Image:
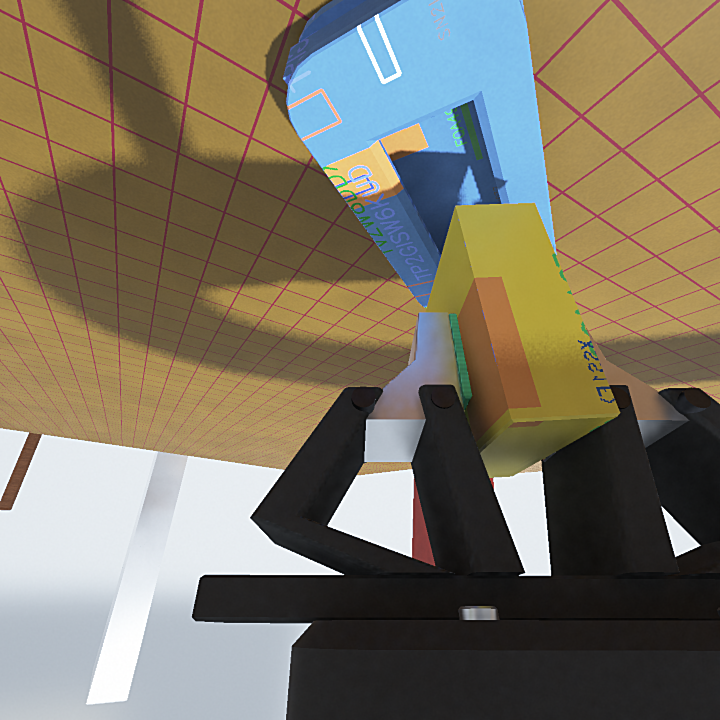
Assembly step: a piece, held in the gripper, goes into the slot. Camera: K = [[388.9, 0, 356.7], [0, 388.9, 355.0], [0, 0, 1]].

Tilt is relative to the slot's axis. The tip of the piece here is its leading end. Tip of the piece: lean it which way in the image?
Right
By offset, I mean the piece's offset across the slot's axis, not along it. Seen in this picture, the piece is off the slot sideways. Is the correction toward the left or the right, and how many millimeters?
Toward the left, 2.2 mm
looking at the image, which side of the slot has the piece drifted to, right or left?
right
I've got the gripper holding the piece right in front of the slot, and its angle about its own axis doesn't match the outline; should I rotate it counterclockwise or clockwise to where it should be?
Rotate it 29.2° counterclockwise.
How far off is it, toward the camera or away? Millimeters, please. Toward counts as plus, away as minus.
-12.5 mm
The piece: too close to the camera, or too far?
Too far
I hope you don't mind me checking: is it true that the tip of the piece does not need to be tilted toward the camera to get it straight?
No
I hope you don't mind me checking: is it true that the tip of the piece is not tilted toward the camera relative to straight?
Yes
